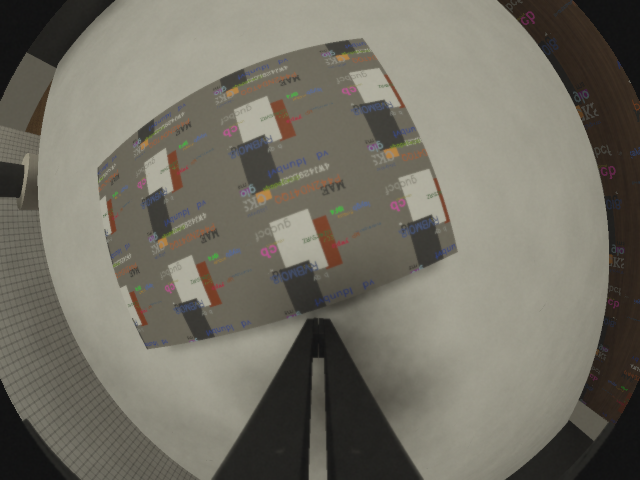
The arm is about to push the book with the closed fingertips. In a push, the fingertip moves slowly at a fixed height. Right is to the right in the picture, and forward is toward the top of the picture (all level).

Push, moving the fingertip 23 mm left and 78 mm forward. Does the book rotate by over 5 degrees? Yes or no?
Yes

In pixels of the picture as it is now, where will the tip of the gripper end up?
[270, 172]

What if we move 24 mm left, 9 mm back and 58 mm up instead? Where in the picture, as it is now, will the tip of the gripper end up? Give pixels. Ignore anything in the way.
[242, 426]
